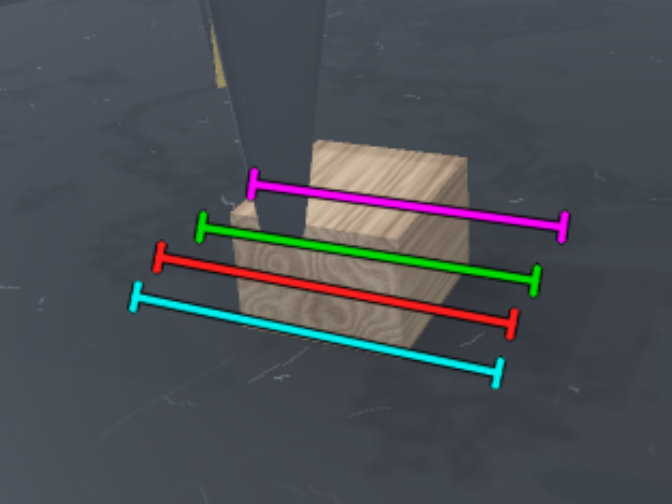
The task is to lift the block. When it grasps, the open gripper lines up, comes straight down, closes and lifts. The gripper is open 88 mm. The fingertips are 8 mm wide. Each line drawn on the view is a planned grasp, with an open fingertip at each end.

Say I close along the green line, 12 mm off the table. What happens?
It's held firmly, and lifts cleanly.
